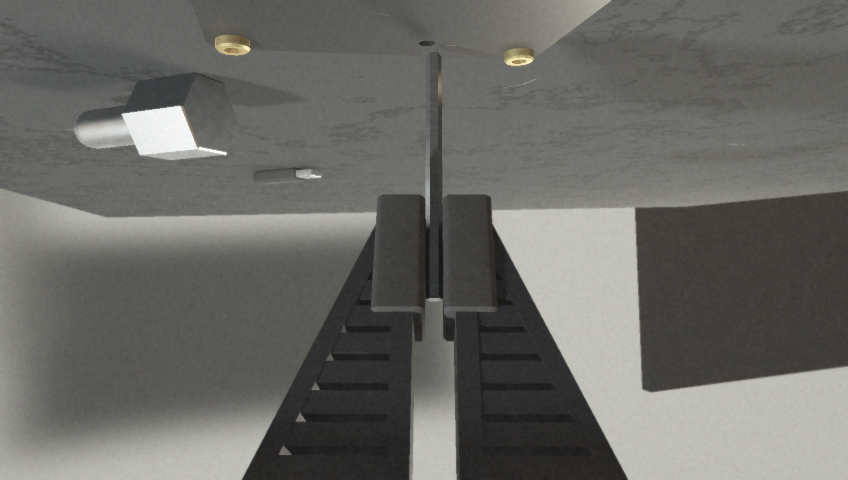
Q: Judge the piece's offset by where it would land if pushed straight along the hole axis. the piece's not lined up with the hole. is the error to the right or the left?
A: to the right
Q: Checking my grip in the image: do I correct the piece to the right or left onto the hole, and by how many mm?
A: Left, 1.4 mm
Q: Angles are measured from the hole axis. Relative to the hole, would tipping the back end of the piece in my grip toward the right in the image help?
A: Yes
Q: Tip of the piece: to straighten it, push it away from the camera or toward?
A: Toward
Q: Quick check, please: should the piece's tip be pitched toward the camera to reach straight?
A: Yes
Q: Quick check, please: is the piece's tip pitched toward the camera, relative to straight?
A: No
